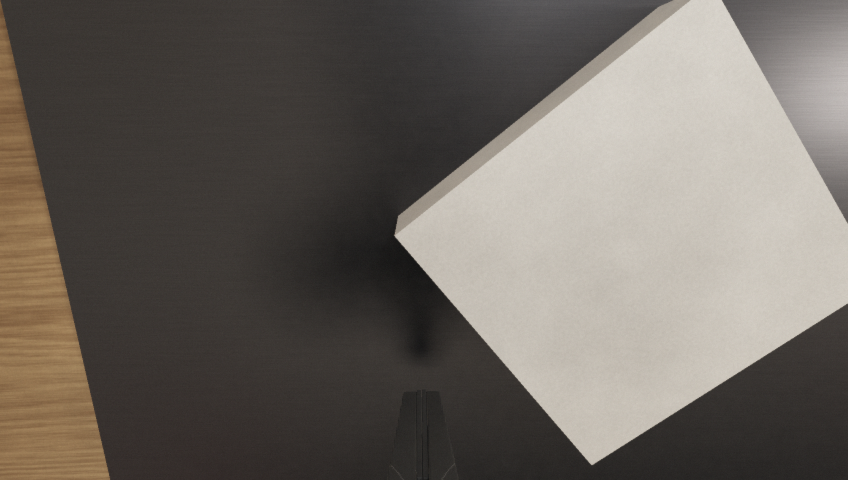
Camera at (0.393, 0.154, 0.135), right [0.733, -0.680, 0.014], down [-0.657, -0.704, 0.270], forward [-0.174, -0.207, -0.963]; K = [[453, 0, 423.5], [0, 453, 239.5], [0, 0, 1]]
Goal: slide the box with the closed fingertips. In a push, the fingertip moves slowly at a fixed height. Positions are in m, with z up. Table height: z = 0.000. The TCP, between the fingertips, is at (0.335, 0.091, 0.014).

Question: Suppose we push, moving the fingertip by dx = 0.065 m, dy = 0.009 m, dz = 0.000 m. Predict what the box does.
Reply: It slides, and turns clockwise by about 15° (seen from above).

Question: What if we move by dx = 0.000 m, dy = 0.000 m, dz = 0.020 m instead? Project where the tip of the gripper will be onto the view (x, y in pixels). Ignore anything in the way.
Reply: (422, 445)

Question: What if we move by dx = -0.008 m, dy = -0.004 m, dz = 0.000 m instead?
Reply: (410, 423)
